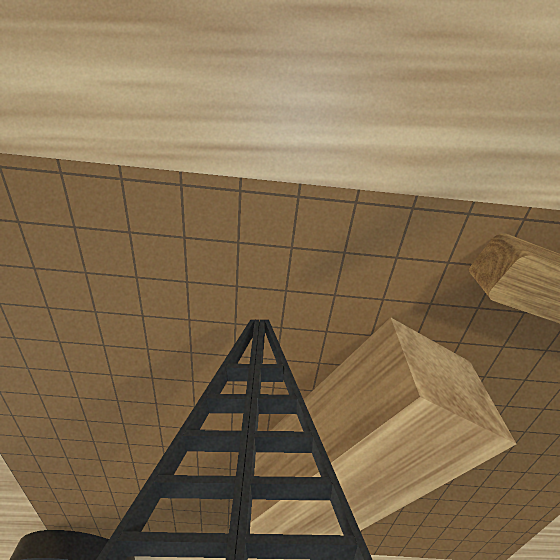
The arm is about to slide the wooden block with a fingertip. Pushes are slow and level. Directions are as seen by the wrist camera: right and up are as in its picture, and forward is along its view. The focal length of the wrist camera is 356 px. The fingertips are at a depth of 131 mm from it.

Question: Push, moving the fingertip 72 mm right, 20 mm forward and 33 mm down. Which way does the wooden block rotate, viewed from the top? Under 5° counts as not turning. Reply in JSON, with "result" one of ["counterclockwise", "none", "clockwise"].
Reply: {"result": "clockwise"}

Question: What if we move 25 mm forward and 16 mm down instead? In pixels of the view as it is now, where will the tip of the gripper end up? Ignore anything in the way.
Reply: [263, 356]

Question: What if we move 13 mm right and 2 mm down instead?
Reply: [295, 332]

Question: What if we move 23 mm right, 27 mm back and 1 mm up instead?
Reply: [333, 334]

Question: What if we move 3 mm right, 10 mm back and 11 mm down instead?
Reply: [265, 361]

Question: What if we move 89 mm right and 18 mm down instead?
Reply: [501, 373]

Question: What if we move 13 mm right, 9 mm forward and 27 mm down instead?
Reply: [295, 390]
